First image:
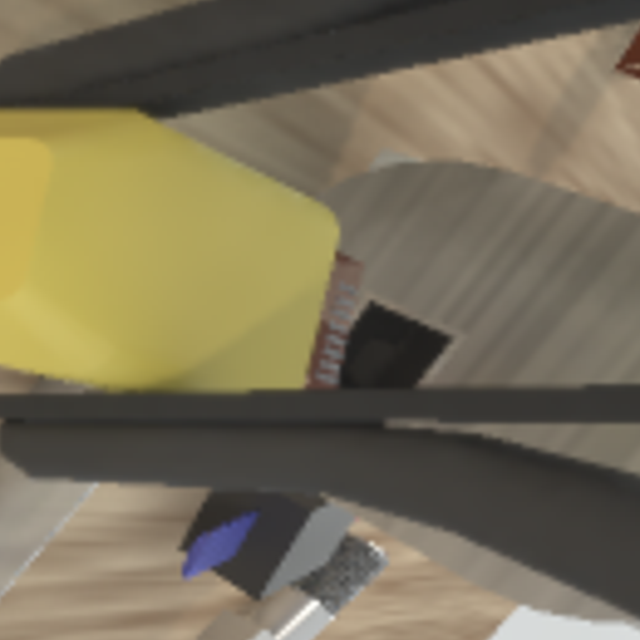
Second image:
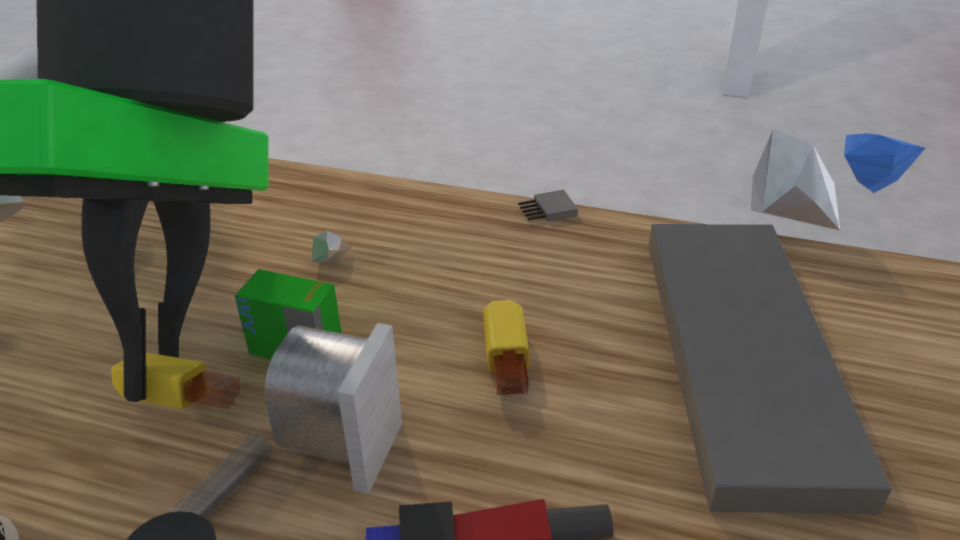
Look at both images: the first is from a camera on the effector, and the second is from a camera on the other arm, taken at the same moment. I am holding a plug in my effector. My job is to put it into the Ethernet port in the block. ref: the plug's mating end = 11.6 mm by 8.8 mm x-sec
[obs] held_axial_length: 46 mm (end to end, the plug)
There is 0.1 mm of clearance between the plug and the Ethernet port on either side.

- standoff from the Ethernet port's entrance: 24 mm

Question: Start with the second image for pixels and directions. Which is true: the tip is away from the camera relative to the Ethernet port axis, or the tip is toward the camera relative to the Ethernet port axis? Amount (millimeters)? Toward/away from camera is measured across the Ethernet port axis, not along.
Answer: away, 1 mm

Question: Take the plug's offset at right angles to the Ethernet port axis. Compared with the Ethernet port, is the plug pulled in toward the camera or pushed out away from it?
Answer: Pushed out

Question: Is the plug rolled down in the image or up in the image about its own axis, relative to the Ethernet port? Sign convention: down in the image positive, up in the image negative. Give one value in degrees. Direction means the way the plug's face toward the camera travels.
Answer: -21
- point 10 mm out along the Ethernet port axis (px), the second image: (263, 404)
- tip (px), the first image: (298, 331)
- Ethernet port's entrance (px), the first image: (368, 373)
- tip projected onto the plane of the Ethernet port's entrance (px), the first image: (390, 357)
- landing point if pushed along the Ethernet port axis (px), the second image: (292, 405)
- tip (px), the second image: (230, 392)

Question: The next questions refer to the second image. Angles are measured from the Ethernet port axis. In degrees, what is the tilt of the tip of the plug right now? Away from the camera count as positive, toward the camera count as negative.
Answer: -3°

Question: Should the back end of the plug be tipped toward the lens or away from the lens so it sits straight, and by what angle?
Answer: Toward the lens, 3°
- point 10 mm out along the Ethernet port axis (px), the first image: (332, 364)
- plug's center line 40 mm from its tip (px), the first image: (26, 236)
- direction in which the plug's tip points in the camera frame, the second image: [0.95, 0.11, -0.29]
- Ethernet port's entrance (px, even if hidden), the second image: (289, 410)
